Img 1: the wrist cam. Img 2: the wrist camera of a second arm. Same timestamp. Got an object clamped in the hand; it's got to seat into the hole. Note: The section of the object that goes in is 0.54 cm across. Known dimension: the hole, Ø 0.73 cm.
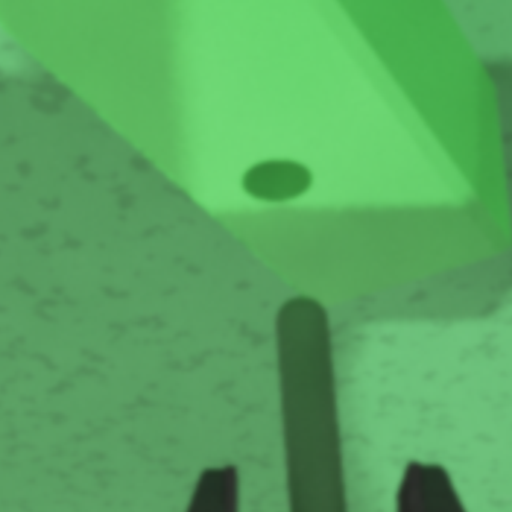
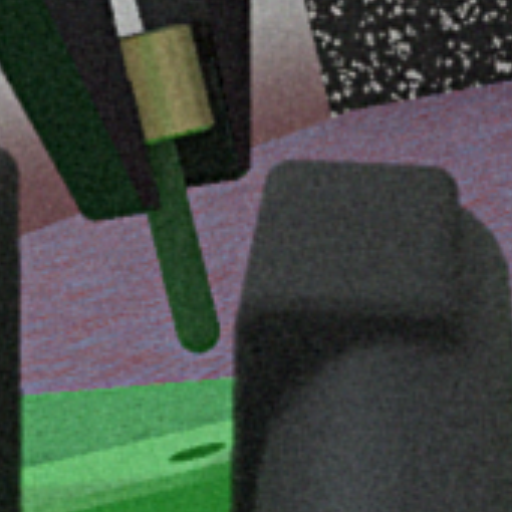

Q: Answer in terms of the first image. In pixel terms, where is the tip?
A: (300, 300)
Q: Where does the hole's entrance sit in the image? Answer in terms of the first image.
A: (277, 180)
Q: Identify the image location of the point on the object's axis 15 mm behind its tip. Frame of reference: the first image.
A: (311, 436)
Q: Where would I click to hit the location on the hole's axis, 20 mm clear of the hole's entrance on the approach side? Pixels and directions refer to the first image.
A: (284, 359)
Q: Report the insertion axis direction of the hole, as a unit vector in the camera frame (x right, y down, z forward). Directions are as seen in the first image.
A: [-0.02, -0.94, 0.33]
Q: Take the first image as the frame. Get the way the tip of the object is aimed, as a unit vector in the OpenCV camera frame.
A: [-0.05, -0.93, 0.35]
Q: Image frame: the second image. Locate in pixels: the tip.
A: (203, 352)
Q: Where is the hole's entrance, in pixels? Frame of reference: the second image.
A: (196, 452)
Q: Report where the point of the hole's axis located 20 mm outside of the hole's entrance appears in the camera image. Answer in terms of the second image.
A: (158, 296)
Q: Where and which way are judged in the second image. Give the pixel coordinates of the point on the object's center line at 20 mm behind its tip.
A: (164, 194)
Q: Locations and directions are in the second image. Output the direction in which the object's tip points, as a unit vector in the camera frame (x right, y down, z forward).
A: [0.23, 0.97, 0.07]
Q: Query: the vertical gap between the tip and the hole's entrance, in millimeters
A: 11.9
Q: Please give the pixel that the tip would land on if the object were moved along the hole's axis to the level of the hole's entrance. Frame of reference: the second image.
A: (226, 445)
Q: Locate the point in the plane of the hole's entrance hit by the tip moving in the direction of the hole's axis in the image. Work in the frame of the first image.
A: (295, 198)
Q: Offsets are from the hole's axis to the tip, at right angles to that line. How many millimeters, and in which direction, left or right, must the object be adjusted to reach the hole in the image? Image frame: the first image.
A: 1.8 mm, left
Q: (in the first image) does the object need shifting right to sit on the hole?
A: no
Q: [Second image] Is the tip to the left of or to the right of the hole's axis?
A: right
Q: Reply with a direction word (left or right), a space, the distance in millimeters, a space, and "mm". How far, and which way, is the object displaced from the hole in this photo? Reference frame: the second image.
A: right 3.7 mm
